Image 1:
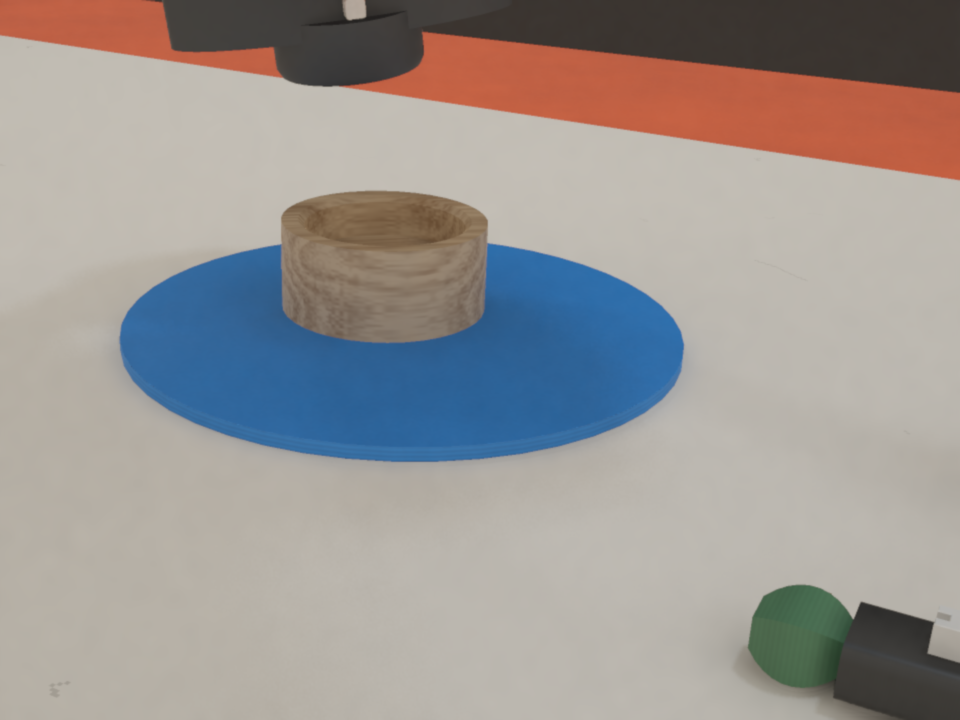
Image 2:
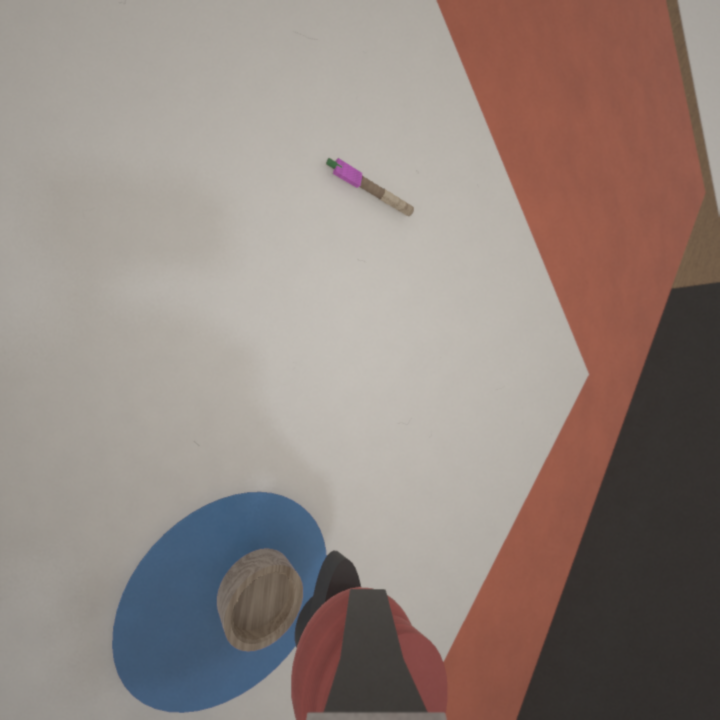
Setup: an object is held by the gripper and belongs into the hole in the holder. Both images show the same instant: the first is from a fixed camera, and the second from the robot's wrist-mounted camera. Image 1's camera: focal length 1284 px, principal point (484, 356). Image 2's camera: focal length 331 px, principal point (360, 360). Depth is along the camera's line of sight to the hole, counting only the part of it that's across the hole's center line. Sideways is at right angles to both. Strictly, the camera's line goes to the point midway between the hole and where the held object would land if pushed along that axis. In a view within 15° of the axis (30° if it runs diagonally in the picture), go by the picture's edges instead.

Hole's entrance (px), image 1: (385, 218)
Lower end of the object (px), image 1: (351, 65)
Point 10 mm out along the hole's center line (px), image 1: (386, 160)
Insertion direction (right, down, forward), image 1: [-0.04, 0.92, 0.39]
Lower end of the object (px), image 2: (323, 622)
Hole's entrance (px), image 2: (266, 607)
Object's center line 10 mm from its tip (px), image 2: (334, 636)
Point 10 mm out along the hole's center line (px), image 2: (273, 622)
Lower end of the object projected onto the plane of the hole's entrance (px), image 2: (301, 590)
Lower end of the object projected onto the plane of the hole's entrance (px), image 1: (350, 193)

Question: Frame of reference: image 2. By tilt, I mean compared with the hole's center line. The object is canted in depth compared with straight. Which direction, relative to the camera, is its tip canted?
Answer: Away from the camera
